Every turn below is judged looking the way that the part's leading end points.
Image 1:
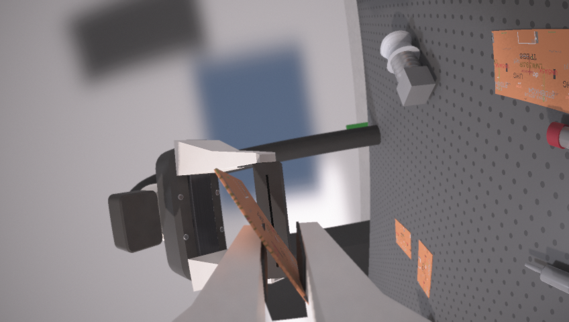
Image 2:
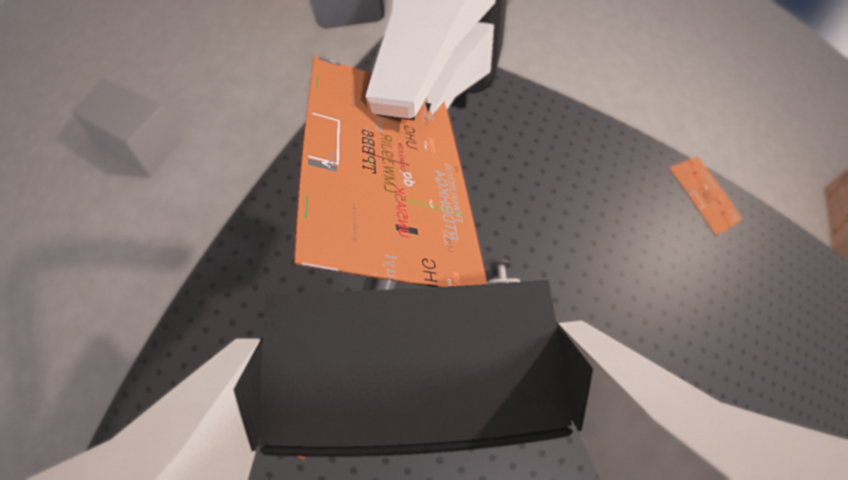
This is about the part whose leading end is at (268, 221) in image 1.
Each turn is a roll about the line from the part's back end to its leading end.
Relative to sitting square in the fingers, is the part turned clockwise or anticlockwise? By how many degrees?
31° anticlockwise
